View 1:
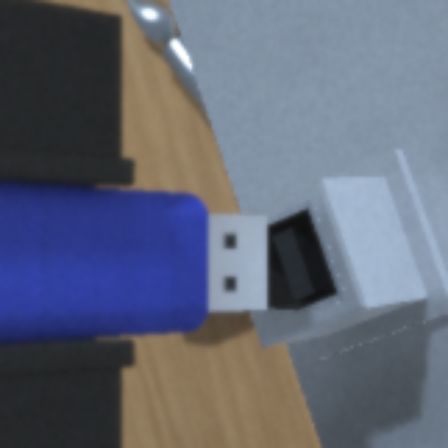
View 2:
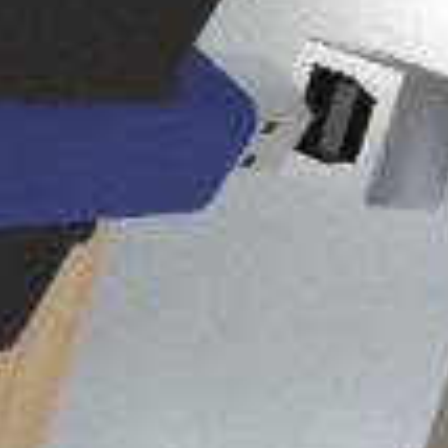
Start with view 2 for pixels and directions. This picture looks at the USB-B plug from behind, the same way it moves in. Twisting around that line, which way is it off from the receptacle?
Clockwise.

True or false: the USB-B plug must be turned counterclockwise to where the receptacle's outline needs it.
True

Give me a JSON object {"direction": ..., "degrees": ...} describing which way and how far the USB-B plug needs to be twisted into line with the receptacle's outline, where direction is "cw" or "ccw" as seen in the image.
{"direction": "ccw", "degrees": 19.6}

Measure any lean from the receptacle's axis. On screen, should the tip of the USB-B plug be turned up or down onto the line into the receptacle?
down

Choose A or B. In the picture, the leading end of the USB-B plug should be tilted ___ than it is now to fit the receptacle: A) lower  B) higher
A

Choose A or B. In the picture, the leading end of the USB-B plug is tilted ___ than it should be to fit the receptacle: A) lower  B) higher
B

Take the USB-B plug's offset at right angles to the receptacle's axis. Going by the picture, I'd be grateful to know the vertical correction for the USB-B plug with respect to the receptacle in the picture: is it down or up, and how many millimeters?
Up, 0.7 mm
